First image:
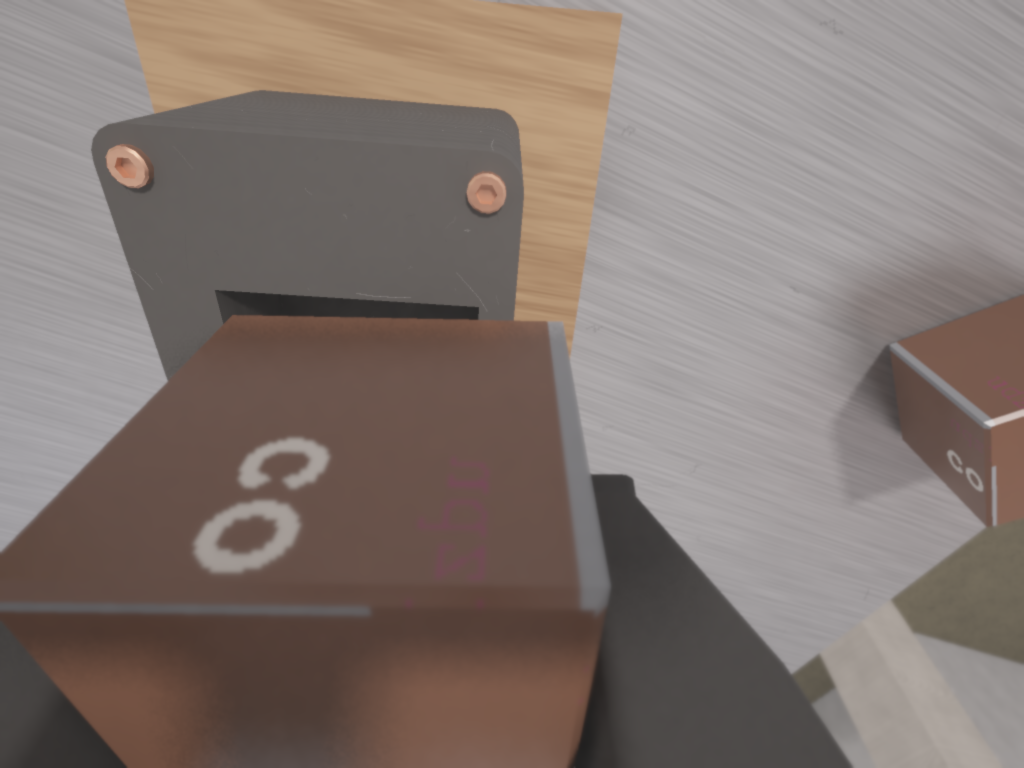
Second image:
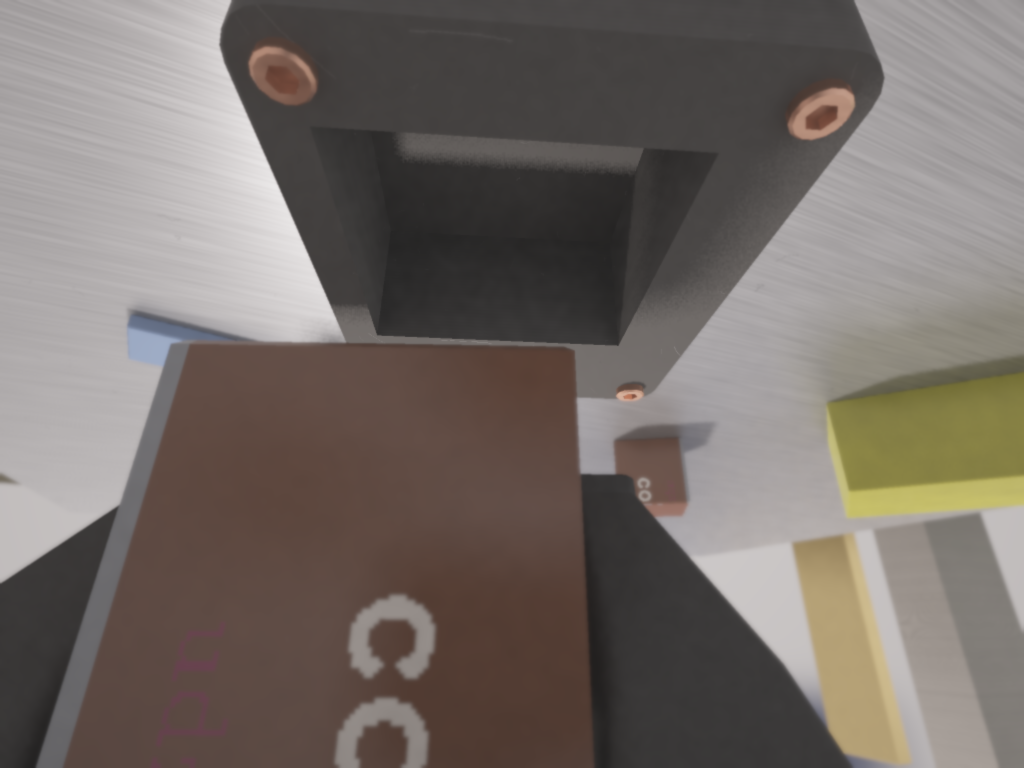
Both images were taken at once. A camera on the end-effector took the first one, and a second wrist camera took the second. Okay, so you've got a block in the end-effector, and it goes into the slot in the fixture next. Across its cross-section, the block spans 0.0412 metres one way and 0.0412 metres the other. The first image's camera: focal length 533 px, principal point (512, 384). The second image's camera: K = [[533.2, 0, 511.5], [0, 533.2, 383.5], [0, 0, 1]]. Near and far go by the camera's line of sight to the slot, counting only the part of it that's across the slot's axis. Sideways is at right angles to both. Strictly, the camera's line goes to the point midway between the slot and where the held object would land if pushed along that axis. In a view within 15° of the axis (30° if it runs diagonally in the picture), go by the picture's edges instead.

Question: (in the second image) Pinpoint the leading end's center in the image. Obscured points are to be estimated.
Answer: (406, 412)
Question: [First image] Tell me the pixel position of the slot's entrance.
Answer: (359, 404)
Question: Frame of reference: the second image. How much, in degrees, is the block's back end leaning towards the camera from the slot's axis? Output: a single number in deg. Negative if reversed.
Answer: 0
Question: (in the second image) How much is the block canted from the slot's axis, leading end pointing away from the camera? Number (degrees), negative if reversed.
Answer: 0
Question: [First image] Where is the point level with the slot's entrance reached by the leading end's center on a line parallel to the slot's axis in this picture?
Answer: (429, 371)
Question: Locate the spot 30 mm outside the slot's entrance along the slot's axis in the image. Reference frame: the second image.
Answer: (503, 475)
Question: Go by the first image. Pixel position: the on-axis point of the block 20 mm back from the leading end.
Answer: (386, 550)
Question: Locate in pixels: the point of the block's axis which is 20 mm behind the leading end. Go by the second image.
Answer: (391, 564)
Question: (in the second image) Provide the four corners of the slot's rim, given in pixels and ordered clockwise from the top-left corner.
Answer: (309, 126), (719, 152), (618, 345), (377, 335)
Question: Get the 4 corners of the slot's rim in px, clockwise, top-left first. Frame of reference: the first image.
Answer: (214, 289), (479, 307), (471, 493), (263, 483)
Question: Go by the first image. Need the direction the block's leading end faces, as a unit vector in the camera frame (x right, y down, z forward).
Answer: [0.00, -0.55, 0.83]
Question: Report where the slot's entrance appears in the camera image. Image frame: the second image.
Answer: (506, 266)
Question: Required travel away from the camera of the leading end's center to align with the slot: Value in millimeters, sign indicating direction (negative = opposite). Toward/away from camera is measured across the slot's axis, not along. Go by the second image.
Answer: -9
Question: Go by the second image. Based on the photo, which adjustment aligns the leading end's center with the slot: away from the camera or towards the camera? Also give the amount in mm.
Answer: 9 mm towards
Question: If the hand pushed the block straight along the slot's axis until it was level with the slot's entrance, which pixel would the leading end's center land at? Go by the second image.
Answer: (418, 295)
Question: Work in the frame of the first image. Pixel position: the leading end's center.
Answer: (412, 440)
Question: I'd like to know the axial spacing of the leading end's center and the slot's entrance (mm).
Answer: 19
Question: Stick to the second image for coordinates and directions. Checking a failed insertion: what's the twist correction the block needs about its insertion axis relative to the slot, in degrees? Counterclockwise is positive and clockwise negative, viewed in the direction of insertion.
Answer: -3°
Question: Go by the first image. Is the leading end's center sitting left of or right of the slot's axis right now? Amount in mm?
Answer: 10 mm right
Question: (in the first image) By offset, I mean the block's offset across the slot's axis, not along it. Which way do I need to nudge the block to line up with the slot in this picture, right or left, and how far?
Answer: Left, 10 mm
